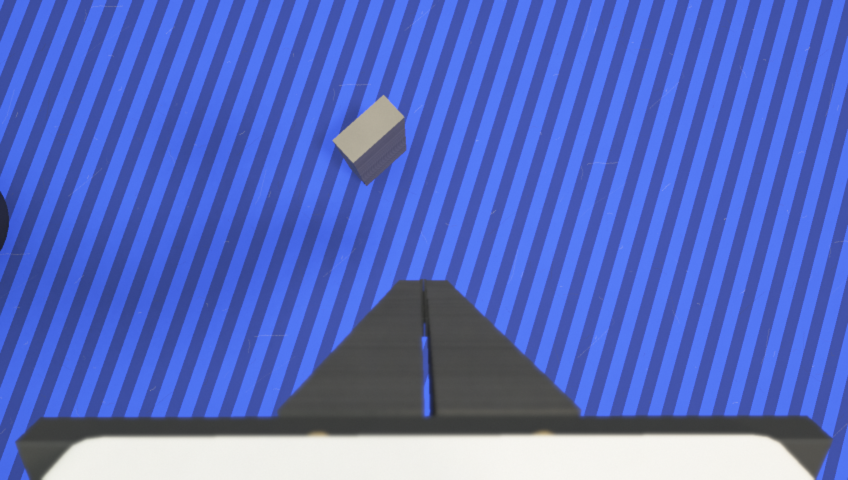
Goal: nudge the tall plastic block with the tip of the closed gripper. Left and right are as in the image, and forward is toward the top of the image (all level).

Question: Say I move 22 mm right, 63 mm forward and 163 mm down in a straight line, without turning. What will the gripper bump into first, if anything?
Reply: Nothing
